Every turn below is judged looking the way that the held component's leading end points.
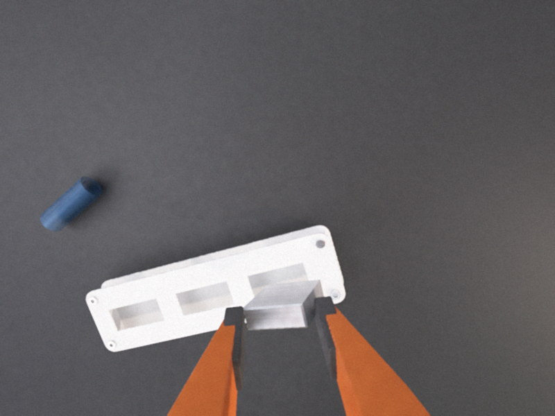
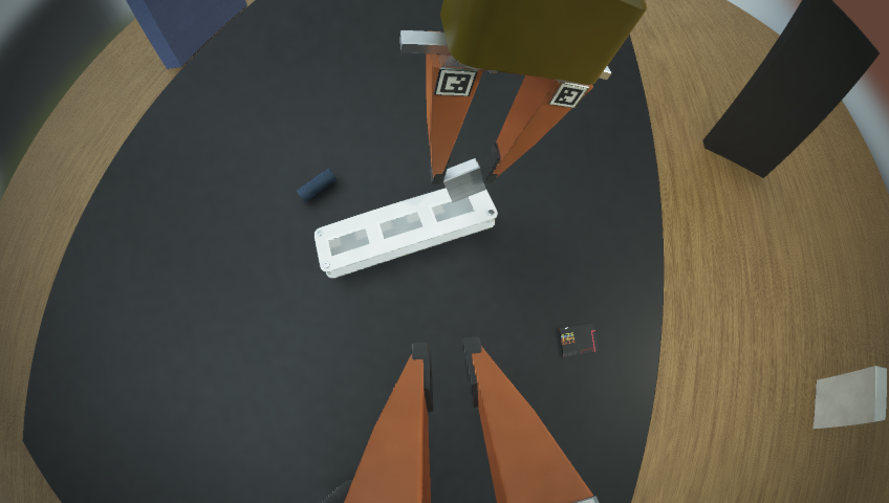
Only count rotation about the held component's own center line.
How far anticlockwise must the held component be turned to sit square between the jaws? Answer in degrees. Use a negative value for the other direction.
-8

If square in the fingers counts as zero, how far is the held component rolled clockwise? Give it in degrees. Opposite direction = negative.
-8
